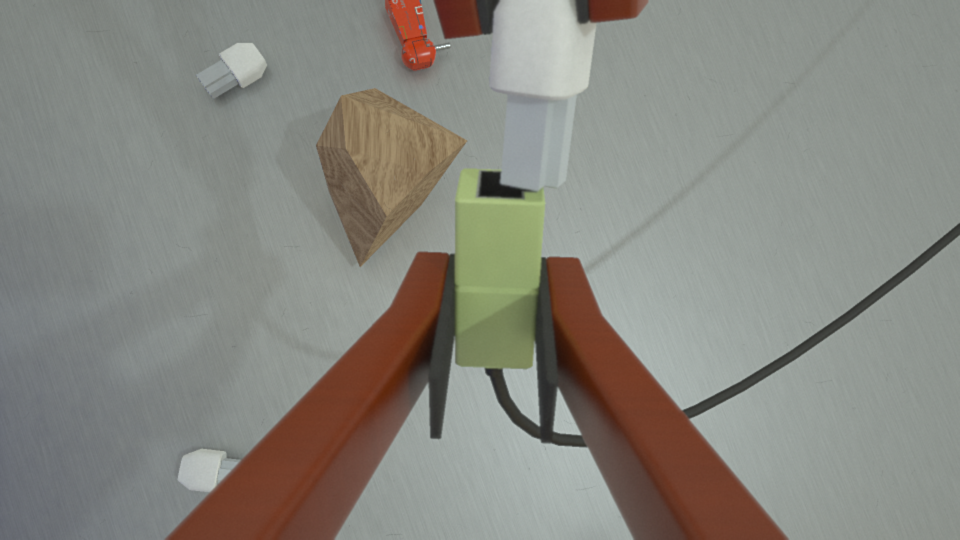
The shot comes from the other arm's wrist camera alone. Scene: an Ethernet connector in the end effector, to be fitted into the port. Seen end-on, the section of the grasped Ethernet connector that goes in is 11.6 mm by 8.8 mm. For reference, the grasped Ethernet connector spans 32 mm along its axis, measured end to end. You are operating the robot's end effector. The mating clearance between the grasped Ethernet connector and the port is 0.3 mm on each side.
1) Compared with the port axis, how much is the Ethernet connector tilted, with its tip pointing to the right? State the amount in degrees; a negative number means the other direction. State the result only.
-2
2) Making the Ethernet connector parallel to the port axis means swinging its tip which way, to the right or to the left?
right
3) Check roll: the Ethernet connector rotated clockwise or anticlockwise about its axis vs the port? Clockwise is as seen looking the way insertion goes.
clockwise
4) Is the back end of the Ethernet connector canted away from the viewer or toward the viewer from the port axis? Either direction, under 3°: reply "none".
away
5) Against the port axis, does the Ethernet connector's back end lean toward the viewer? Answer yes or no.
no
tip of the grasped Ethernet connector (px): (530, 179)
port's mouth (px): (500, 184)
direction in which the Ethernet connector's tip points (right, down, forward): [-0.07, 0.90, 0.42]
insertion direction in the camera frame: [-0.03, 0.87, 0.49]
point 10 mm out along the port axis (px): (502, 126)
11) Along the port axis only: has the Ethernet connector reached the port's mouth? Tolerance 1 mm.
yes
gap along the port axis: 1.0 mm
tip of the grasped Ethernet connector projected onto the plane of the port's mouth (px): (530, 185)
